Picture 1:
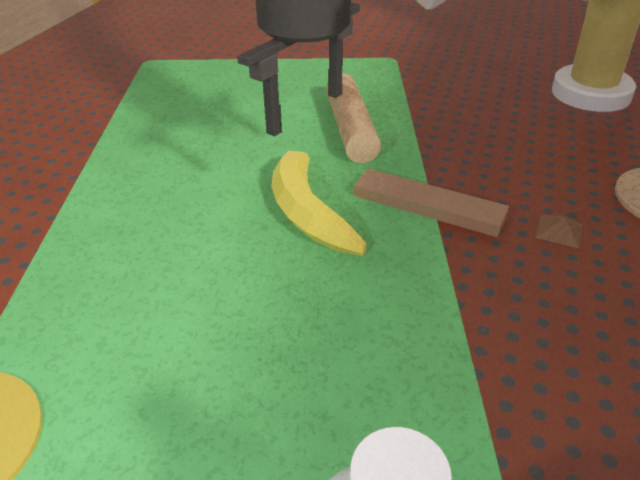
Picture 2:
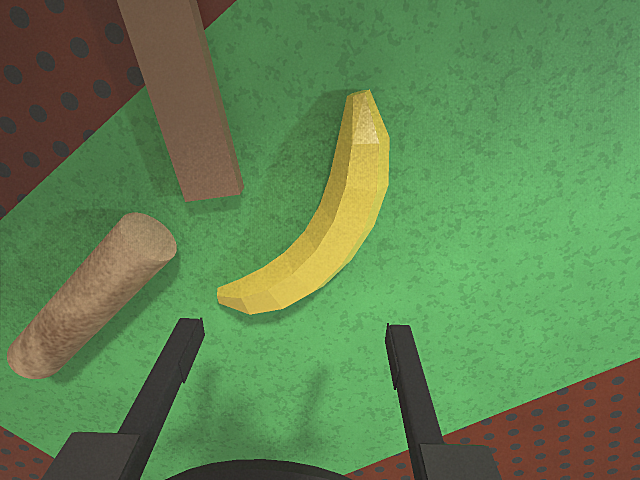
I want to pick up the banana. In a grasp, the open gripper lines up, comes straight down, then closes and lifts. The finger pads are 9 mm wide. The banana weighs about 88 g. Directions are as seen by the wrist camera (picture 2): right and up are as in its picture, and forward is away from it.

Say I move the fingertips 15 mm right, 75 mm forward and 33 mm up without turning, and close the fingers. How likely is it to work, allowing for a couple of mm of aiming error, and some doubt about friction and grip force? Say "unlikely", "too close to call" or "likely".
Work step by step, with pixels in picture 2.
Open fingertips: (267, 242) and (388, 245)
Their height above the table: 12 mm
Way in: clear.
The fingers overlap it by 17 mm from their tips.
Width at the pads: 45 mm
Once gripped, the pads press on it about 10° from head-on.
Weight: about 88 g
Center of mass: (316, 237), 8 mm horizontally from the middle of where it's gripped
The pads can hold that.
Answer: likely
